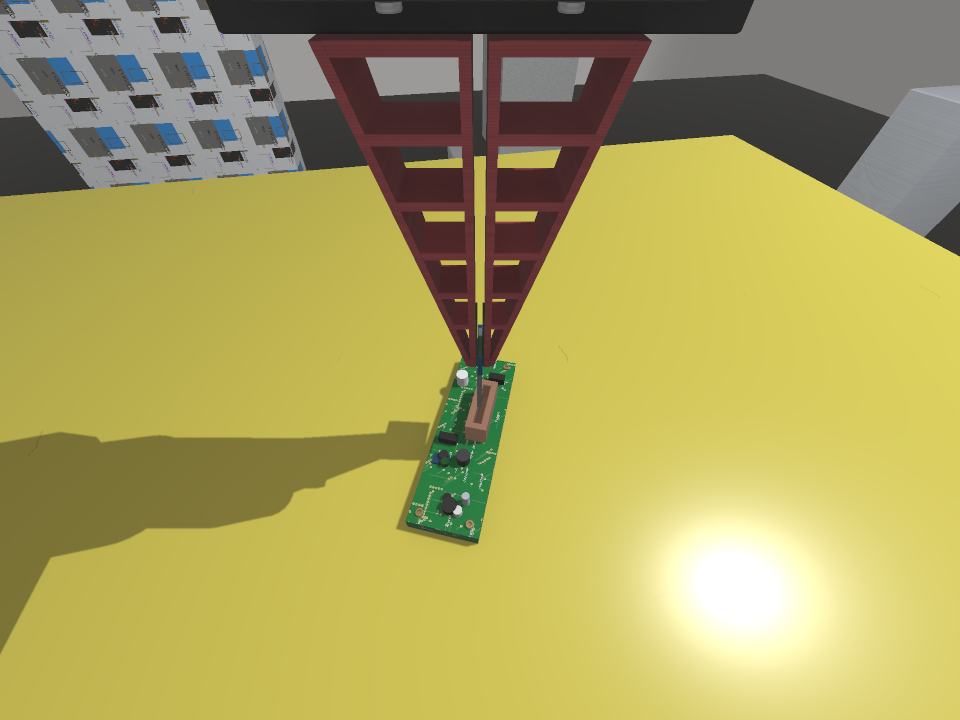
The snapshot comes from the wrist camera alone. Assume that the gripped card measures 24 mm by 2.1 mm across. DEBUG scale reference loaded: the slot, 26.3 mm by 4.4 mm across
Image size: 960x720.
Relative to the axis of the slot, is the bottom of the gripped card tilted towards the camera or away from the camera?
Towards
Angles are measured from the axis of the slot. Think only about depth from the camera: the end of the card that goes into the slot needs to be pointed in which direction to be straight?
Away from the camera
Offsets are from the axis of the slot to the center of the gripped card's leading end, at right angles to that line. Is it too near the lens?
Yes
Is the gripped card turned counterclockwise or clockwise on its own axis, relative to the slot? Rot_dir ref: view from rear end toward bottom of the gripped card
Counterclockwise
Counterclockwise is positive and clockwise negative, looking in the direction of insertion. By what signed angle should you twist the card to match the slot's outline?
-13°
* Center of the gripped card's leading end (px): (479, 389)
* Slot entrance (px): (482, 403)
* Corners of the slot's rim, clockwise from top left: (483, 384), (490, 385), (480, 423), (473, 421)
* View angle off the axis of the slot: 34°
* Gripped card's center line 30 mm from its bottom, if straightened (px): (479, 349)
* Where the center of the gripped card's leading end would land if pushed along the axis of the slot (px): (479, 414)
